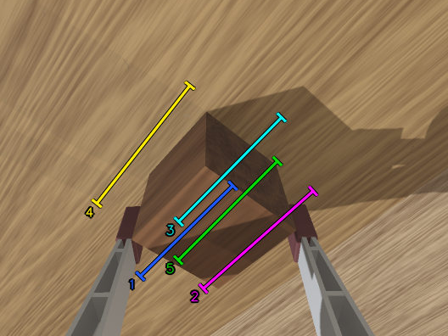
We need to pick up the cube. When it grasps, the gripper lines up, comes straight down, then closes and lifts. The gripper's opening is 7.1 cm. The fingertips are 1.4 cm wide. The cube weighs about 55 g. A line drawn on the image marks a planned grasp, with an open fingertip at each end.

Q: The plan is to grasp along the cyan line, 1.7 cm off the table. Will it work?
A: Yes.
